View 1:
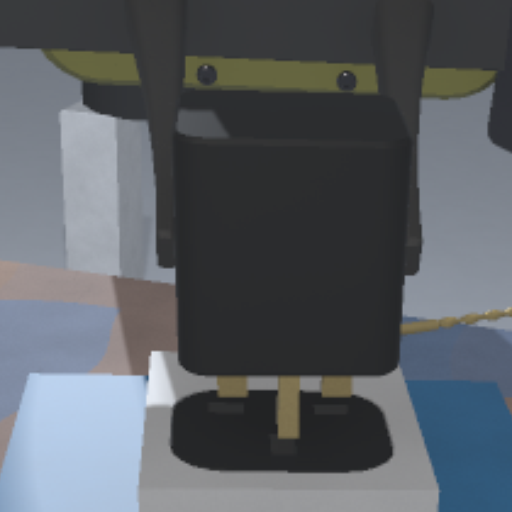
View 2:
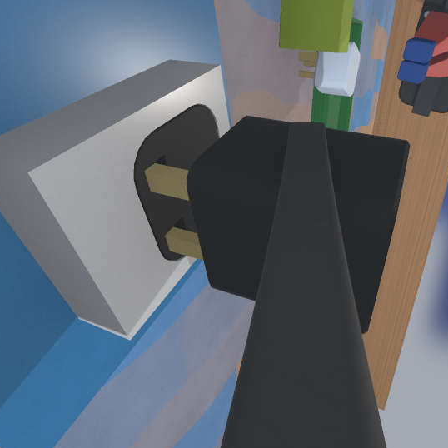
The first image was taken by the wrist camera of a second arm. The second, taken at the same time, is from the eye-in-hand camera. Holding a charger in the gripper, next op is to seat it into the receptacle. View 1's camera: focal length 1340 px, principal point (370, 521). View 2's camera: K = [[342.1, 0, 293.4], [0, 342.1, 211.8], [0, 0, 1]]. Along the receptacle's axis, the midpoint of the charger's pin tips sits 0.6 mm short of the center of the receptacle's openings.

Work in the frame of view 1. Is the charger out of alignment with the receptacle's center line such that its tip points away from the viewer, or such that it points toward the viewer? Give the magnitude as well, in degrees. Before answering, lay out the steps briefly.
Tip at (286, 414)
50 mm back along its center line: (289, 176)
If it were straight, that would be at (294, 173)
The difference has a component of 2.6 px toward the viewer
At about 1.41 px/mm, that's 2.6 / 1.41 = 1.8 mm
Its tail end leans asin(1.8 / 50) = 2° that way, so its tip points away from the viewer
Final answer: away, 2 deg
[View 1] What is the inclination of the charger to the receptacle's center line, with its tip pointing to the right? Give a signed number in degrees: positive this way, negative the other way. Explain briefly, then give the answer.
Tip at (286, 414)
50 mm back along its center line: (289, 176)
If it were straight, that would be at (294, 173)
The difference has a component of 4.9 px to the left
At about 5.32 px/mm, that's 4.9 / 5.32 = 0.9 mm
Its tail end leans asin(0.9 / 50) = 1° that way, so its tip points to the right
Final answer: 1
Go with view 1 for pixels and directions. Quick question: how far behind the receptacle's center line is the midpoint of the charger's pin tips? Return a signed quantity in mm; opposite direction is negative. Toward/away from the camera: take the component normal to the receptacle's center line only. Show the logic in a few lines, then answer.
View 1: tip at (286, 414), receptacle at (281, 428)
View 2: tip at (180, 191), receptacle at (190, 184)
Let g be the gap along the axis, d the offset away from view 1's camera, and s the offset to the right in view 1
s ≈ 0.9 mm
In view 1 it looks 2.9 mm out along the axis: 0.9 g + 0.43 d = 2.9
In view 2 it looks -2.3 mm out along the axis: 0.82 g - 0.45 d - 0.34 s = -2.3
Solving: g = 0.6 mm, d = 5.5 mm
Final answer: 5.5
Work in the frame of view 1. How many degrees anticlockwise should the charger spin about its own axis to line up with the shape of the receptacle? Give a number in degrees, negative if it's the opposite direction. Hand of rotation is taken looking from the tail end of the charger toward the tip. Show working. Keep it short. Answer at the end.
Across its tip, its midline runs from (217, 414) to (354, 414)
Matched to the receptacle, that would run from (217, 414) to (354, 413)
So it's rolled about 1° clockwise
Final answer: 1
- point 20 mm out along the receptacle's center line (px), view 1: (284, 335)
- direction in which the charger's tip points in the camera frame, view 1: [-0.05, 0.85, 0.52]
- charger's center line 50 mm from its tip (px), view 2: (344, 229)
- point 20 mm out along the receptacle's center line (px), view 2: (247, 197)
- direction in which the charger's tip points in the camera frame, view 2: [-0.94, -0.21, 0.26]
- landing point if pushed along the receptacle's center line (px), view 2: (179, 191)
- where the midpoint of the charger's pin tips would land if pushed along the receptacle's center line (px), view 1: (286, 416)
